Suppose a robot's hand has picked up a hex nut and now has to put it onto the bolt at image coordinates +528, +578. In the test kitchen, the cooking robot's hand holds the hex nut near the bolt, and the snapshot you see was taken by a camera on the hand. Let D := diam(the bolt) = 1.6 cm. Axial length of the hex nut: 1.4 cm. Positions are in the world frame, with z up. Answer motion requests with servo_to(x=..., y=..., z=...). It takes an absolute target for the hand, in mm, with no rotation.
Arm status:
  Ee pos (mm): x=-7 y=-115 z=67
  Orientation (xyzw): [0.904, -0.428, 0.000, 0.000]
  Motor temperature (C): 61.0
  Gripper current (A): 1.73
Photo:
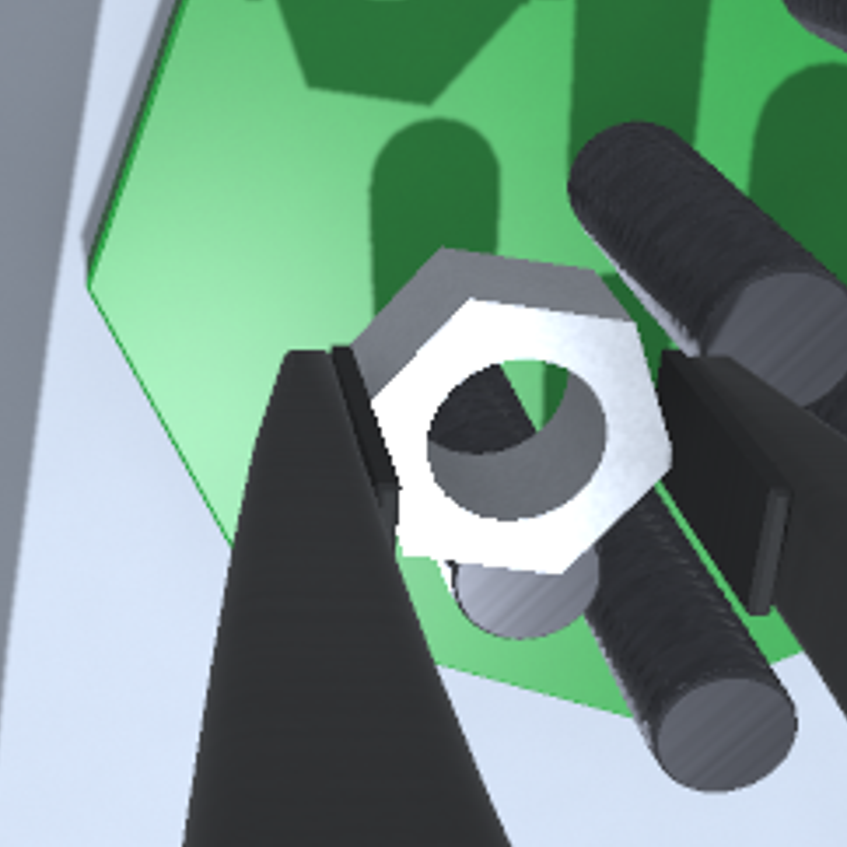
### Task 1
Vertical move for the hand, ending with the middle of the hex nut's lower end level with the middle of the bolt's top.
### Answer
servo_to(x=-7, y=-115, z=67)
